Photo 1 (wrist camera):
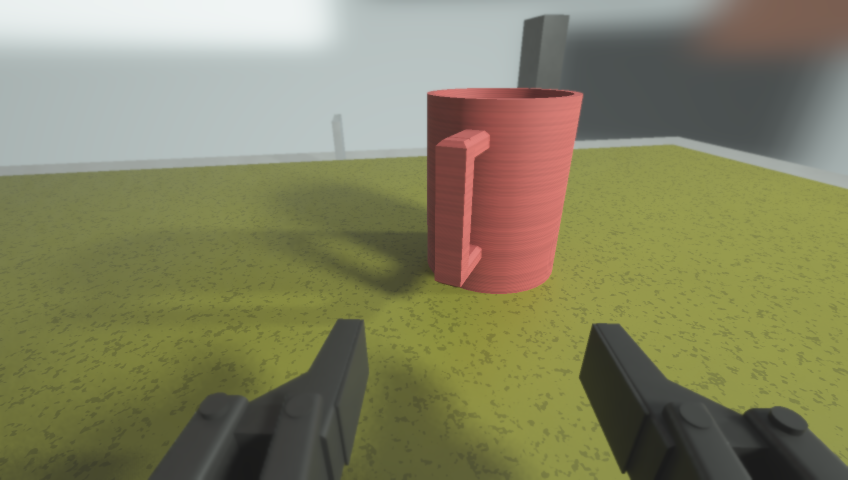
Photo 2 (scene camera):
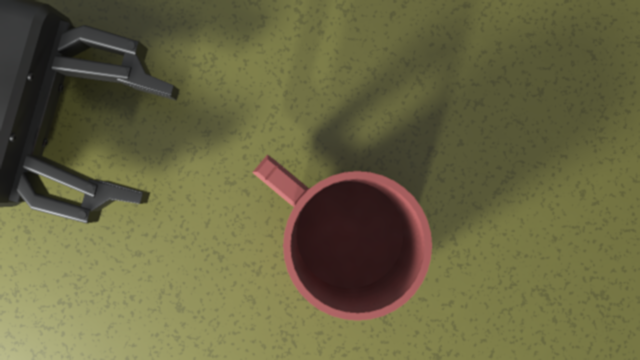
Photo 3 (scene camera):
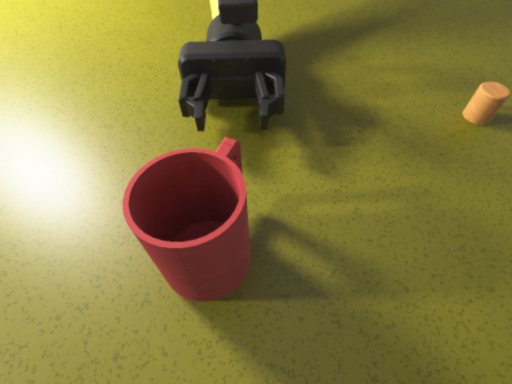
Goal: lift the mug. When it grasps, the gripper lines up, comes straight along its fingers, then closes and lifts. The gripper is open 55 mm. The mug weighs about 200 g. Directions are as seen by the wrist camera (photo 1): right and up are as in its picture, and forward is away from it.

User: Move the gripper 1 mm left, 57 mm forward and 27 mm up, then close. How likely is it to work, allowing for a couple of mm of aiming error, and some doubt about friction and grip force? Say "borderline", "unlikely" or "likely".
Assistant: borderline

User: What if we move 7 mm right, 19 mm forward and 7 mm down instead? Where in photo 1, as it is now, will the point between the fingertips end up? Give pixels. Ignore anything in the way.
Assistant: (488, 352)

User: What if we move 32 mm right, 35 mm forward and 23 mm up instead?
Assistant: (552, 254)

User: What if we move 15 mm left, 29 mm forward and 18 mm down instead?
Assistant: (417, 376)

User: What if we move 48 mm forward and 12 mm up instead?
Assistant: (457, 279)

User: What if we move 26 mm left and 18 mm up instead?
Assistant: (371, 279)

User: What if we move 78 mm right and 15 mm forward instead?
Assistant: (730, 333)
